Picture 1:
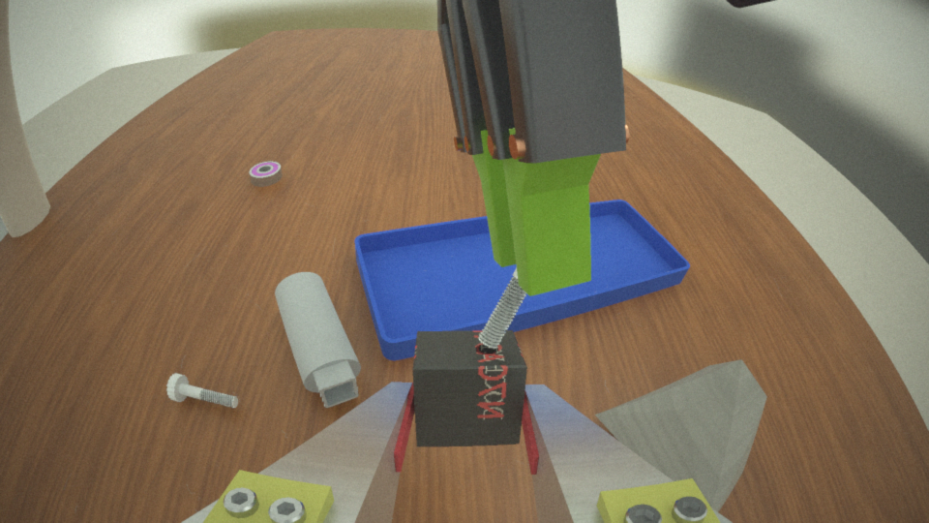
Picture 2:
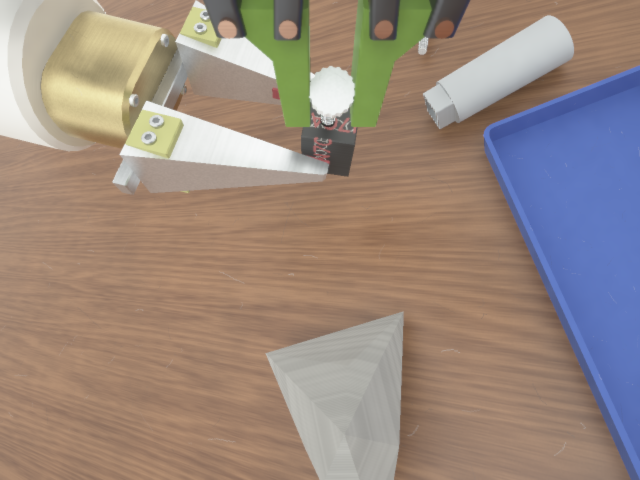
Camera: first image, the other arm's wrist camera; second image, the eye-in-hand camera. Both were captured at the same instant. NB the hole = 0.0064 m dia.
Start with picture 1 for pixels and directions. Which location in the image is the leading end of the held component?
[487, 342]
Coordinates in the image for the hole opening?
[486, 349]
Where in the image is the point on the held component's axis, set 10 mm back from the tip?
[504, 311]
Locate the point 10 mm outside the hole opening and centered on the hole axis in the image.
[488, 316]
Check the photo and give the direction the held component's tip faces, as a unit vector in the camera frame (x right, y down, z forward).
[-0.45, 0.88, 0.17]
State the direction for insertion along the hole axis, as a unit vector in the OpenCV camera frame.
[-0.02, 0.96, 0.27]
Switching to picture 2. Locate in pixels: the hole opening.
[327, 120]
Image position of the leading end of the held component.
[328, 117]
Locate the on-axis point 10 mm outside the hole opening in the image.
[329, 104]
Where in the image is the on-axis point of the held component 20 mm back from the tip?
[329, 105]
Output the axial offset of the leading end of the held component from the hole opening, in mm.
2.0
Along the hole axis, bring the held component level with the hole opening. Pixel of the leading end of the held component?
[327, 121]
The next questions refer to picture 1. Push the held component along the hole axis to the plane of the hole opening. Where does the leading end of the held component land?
[487, 349]
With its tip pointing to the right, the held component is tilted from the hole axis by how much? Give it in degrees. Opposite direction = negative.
-26
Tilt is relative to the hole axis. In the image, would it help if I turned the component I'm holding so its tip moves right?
Yes
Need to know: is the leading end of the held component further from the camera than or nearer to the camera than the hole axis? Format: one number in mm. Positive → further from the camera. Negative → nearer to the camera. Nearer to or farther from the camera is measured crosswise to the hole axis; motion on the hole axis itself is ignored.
0.0
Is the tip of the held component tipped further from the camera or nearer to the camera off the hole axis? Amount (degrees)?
7° nearer
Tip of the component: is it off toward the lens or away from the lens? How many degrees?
Toward the lens, 7°
